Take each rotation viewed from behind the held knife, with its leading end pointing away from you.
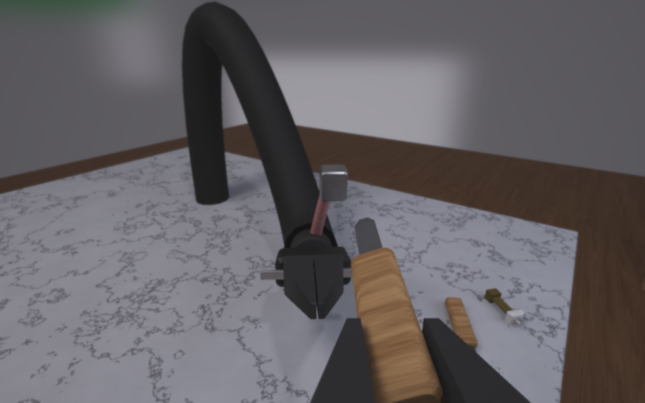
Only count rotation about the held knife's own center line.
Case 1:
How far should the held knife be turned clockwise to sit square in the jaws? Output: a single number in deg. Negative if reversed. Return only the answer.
19.4
